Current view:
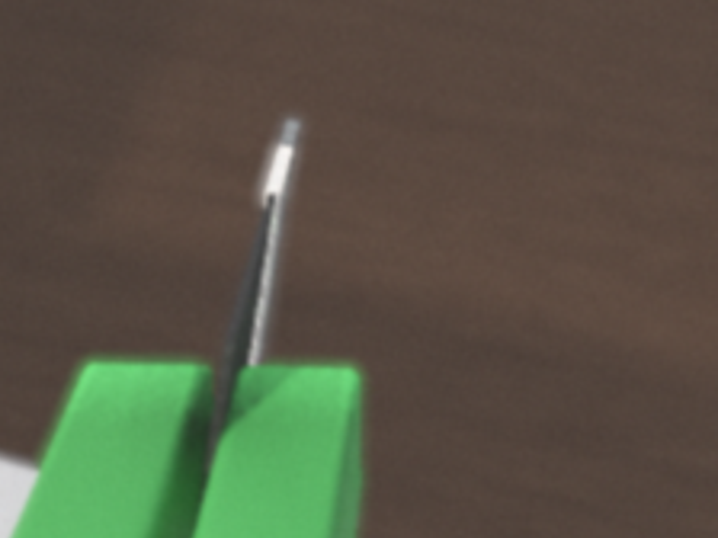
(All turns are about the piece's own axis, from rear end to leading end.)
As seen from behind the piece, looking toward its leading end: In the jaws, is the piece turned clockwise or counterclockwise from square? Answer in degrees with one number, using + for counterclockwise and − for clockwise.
-10
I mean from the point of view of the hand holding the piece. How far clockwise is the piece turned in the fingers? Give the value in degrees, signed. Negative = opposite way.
10
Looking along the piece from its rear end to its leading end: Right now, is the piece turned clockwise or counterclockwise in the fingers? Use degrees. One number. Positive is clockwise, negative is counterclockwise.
10
